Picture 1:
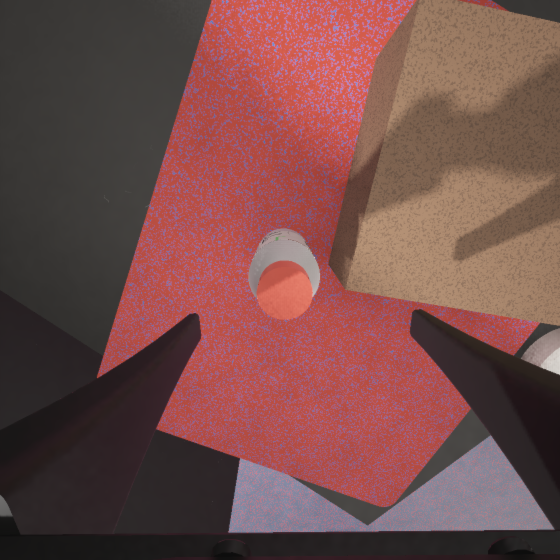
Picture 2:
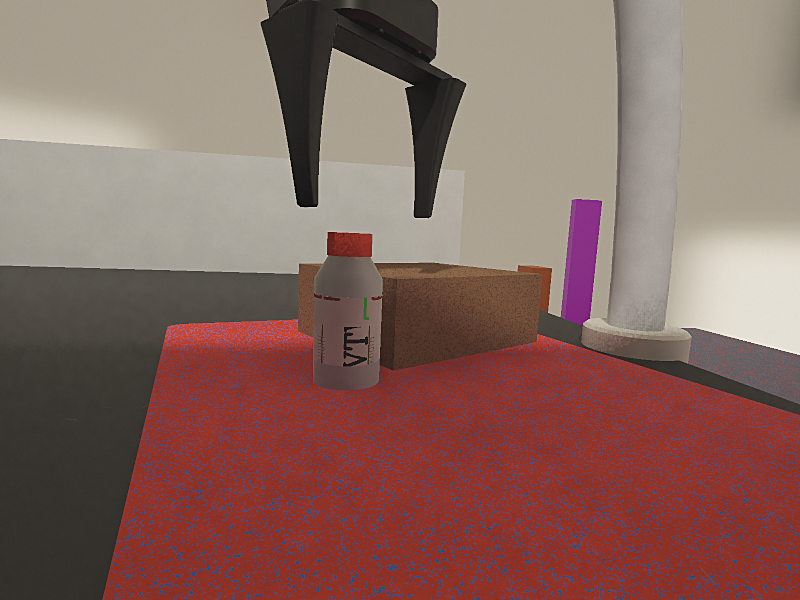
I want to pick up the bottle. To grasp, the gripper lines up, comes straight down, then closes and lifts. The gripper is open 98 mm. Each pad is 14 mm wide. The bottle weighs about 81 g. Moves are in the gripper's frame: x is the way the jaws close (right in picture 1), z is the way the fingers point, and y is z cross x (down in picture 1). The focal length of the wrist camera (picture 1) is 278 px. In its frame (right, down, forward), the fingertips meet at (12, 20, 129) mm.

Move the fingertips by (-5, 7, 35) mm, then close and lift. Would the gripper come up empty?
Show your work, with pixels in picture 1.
Open fingertips: (208, 309) and (374, 306)
Their height above the table: 72 mm
Way in: clear.
The fingers overlap it by 22 mm from their tips.
They meet a corner or a slope.
That's too steep for friction to hold.
Answer: Yes

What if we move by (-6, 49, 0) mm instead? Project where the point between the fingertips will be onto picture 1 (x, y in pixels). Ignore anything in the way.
(293, 410)
